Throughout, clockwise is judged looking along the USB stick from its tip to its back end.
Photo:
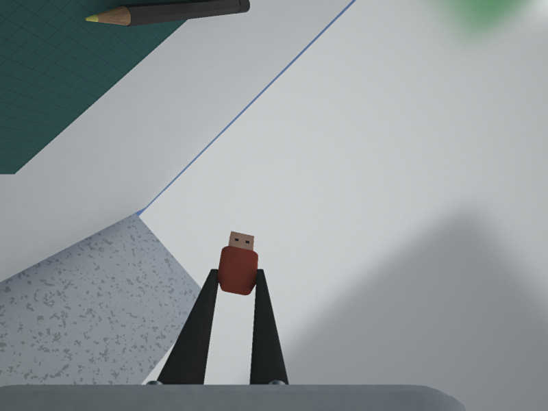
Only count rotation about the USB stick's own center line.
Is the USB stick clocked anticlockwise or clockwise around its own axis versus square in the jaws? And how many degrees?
anticlockwise, 16°

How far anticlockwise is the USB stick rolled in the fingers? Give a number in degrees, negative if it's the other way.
16
